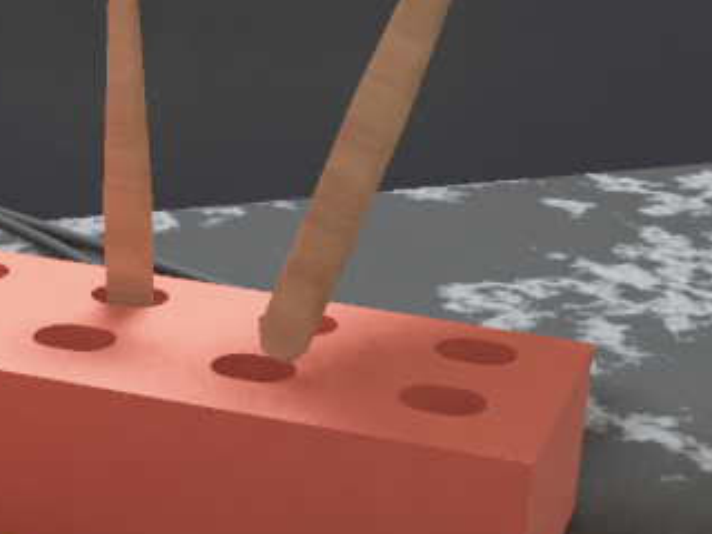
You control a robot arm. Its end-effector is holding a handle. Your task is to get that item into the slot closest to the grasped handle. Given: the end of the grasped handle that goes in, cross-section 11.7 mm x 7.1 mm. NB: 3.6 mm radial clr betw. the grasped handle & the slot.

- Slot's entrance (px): (253, 367)
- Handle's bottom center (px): (276, 355)
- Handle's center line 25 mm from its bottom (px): (321, 249)
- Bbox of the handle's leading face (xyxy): [261, 348, 290, 363]
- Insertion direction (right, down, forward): [-0.05, 0.88, 0.47]
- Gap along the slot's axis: 4.1 mm
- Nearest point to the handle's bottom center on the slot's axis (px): (253, 349)
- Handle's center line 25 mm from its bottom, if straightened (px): (278, 242)
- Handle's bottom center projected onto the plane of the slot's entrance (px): (275, 373)
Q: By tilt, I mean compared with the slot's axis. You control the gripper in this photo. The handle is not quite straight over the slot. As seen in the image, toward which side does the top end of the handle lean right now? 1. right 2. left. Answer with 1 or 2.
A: 1
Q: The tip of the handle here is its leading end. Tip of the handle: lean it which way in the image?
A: Right
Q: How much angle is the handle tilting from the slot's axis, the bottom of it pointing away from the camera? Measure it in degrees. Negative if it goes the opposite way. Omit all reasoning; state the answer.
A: -4
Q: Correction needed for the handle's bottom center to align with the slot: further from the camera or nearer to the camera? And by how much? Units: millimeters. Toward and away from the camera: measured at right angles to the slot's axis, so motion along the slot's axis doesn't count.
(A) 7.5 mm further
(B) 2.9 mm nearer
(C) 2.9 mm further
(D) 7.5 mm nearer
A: C
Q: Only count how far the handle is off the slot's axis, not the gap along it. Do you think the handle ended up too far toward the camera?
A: Yes
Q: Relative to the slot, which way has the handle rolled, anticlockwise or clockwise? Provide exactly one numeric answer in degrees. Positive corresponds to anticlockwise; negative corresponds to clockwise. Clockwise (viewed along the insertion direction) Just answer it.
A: -3
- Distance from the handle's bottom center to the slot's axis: 5.6 mm
